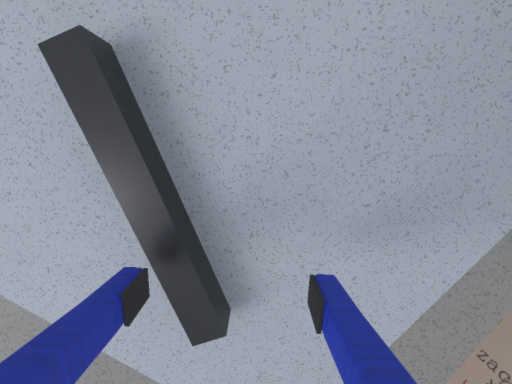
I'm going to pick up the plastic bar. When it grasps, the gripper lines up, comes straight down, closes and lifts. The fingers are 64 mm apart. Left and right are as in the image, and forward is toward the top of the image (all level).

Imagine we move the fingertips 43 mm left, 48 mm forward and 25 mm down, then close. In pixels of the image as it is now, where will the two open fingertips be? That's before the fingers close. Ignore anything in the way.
(71, 157) and (209, 162)

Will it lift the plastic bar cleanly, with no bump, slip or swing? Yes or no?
Yes
